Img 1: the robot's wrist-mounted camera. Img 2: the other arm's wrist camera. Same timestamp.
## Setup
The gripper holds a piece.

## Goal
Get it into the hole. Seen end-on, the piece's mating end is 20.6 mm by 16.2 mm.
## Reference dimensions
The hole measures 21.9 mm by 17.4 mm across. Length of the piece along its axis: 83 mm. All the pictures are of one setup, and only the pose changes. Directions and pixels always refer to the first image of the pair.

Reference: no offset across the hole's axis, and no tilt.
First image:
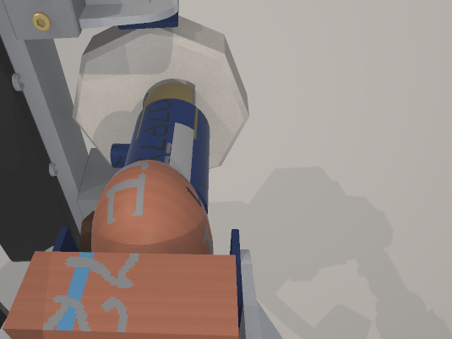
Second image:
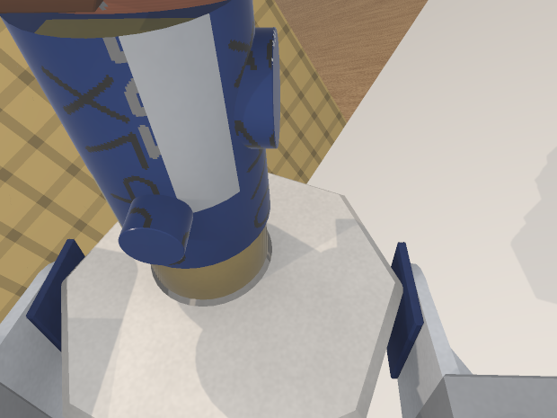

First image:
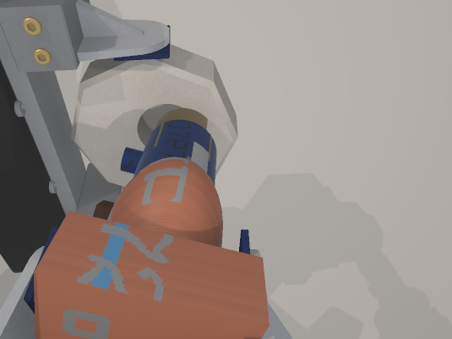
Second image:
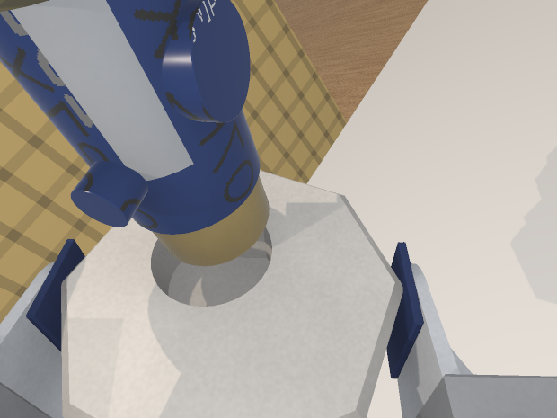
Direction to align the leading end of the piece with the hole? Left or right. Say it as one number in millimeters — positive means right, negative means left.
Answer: -6

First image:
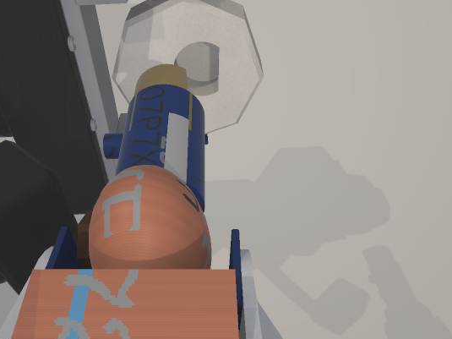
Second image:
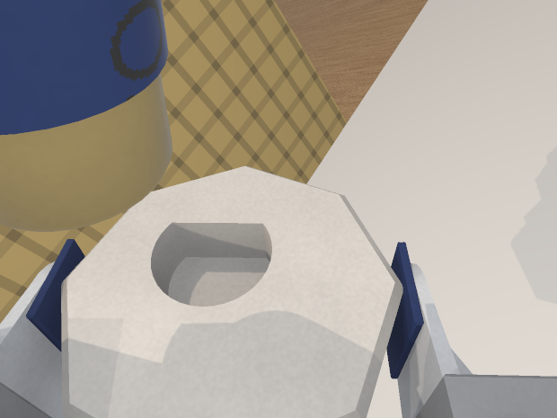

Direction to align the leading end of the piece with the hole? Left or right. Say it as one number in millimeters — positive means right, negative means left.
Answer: 10

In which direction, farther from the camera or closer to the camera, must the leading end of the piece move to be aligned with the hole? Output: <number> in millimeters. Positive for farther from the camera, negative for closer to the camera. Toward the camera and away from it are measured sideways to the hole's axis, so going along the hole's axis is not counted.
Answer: 7

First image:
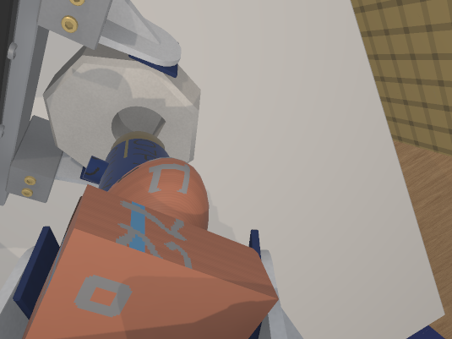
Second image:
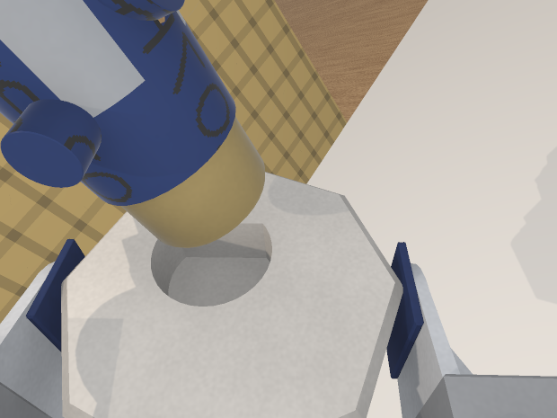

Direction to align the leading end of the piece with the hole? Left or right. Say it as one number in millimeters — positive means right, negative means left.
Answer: -2

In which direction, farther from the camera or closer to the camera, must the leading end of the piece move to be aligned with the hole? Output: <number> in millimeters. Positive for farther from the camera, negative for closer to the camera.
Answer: -2

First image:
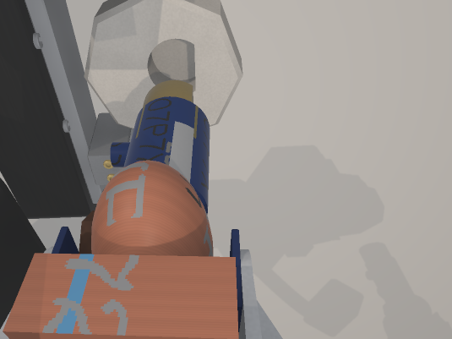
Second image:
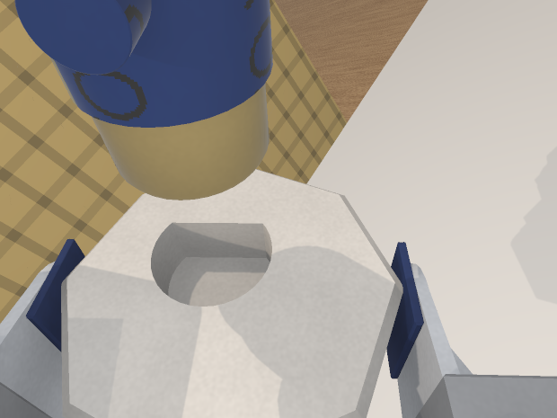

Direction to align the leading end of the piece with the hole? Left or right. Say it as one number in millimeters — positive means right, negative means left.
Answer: -1

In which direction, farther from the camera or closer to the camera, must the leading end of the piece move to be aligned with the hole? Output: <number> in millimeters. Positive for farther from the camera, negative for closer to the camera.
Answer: -1

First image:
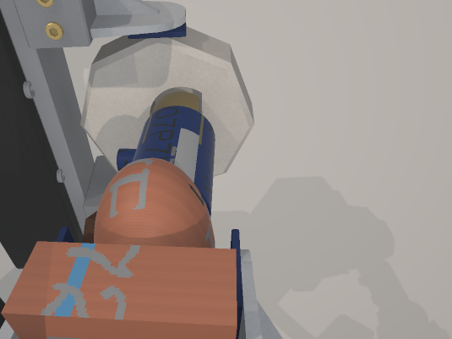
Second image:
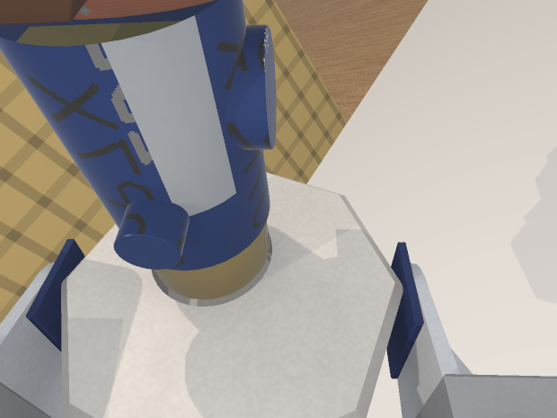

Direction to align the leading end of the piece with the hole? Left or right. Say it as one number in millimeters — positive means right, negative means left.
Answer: 0

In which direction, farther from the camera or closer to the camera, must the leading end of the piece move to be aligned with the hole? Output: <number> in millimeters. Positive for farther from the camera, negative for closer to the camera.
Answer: 0
